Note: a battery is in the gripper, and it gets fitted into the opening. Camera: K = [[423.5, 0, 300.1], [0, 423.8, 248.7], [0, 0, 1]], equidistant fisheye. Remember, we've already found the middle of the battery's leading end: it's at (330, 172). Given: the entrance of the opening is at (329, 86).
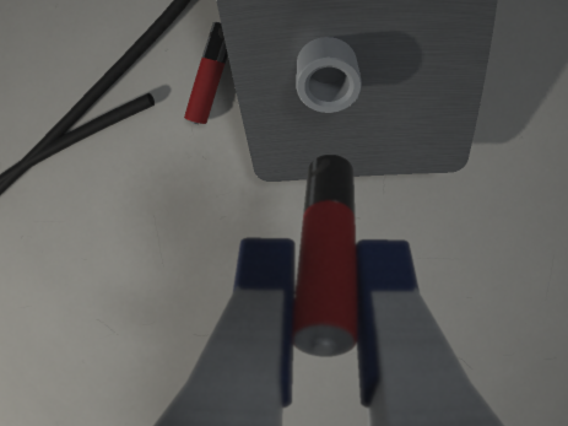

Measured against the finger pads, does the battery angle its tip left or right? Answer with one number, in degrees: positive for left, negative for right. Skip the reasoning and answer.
-3

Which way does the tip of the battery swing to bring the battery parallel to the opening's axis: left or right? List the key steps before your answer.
Tip at (330, 172)
30 mm back along its center line: (326, 273)
If it were straight, that would be at (338, 283)
The difference has a component of 10.2 px left
At about 5.56 px/mm, that's 10.2 / 5.56 = 1.8 mm
Its rear end leans asin(1.8 / 30) = 3° that way, so its tip points right
Answer: left

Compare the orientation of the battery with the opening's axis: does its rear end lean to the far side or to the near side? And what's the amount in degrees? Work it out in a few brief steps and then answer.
Tip at (330, 172)
30 mm back along its center line: (326, 273)
If it were straight, that would be at (338, 283)
The difference has a component of 9.2 px to the near side
At about 3.09 px/mm, that's 9.2 / 3.09 = 3.0 mm
Its rear end leans asin(3.0 / 30) = 6° that way, so its tip points to the far side
Answer: near side, 6 degrees
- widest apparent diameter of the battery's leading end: 44 px
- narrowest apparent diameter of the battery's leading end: 35 px
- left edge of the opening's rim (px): (308, 88)
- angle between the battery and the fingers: 3 degrees
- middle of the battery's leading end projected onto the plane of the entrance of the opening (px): (324, 86)
